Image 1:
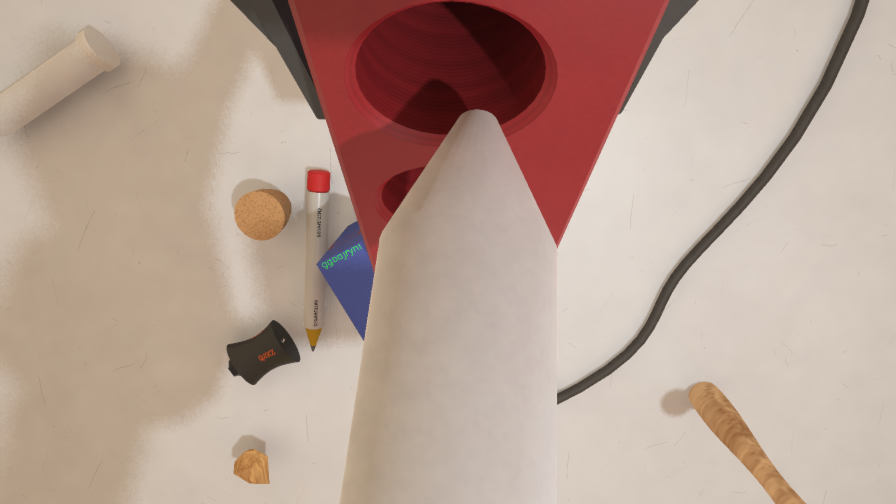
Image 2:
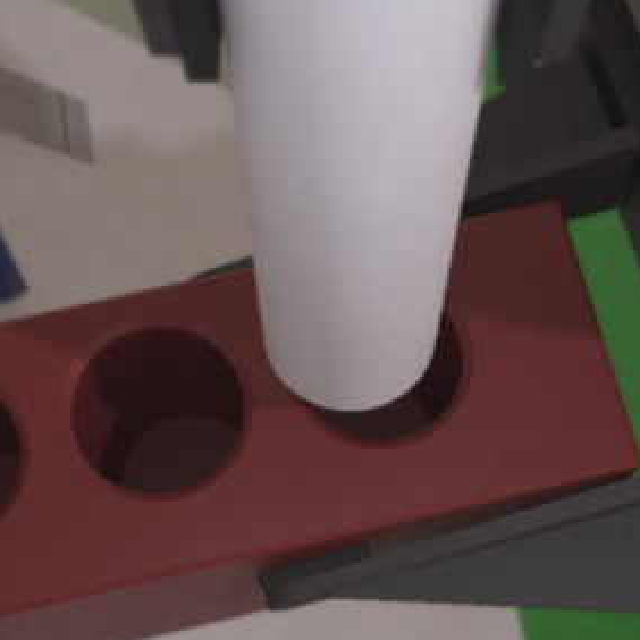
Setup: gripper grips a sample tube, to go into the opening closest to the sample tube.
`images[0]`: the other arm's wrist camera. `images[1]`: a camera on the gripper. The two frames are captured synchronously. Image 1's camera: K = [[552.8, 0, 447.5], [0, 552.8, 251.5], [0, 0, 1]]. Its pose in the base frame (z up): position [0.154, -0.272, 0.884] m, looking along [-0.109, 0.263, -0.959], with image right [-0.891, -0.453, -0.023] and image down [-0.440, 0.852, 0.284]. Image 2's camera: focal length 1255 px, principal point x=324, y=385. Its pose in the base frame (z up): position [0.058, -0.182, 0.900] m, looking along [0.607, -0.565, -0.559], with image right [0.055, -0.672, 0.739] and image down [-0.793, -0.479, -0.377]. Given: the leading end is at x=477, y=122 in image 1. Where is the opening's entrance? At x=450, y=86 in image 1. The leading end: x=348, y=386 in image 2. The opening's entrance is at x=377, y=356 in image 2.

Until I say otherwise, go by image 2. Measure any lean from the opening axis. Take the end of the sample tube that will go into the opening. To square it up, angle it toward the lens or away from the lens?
Away from the lens
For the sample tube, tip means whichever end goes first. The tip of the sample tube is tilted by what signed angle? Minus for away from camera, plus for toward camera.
+4°
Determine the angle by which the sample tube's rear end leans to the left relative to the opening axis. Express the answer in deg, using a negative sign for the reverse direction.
+1
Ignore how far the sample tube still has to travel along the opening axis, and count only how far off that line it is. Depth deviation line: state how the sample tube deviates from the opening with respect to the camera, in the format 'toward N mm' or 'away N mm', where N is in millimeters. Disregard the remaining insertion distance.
toward 4.7 mm
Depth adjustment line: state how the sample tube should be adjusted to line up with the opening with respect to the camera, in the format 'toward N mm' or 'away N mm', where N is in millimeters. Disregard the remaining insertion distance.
away 4.7 mm
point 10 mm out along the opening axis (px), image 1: x=450, y=162
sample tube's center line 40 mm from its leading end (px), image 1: x=449, y=487
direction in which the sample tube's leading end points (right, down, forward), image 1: [0.09, -0.91, 0.41]
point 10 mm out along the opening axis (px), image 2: x=381, y=329
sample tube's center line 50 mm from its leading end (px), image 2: x=354, y=170
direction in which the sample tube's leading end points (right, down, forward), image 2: [0.01, 0.36, 0.93]
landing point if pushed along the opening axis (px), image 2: x=347, y=389
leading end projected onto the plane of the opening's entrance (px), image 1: x=477, y=112
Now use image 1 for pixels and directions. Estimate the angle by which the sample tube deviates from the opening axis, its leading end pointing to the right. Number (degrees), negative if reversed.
+5
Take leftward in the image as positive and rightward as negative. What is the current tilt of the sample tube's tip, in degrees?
-5°
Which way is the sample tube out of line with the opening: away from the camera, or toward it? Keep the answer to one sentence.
It is out of line away from the camera.
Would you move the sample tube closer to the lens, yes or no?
Yes
